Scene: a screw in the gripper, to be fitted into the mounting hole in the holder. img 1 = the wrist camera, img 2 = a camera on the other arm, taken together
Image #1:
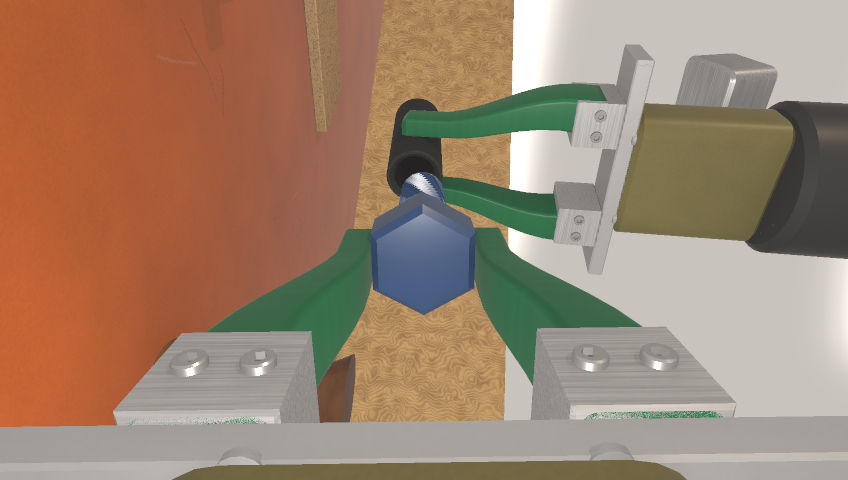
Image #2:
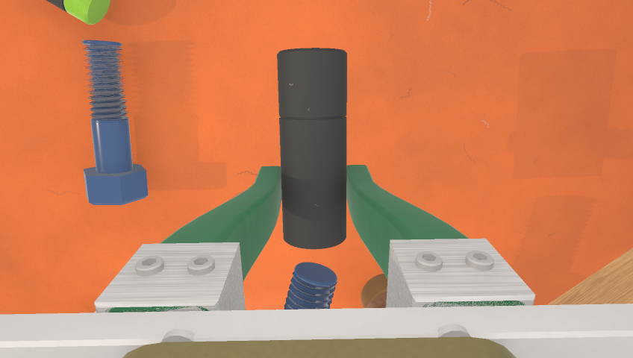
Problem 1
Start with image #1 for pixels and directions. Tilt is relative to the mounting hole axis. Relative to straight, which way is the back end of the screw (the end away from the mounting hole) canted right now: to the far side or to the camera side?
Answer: Camera side

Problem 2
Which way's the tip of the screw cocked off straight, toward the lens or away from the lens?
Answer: Away

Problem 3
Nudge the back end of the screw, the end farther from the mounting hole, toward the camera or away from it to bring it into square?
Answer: Away from it

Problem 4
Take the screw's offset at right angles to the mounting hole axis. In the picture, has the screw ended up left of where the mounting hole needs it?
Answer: No
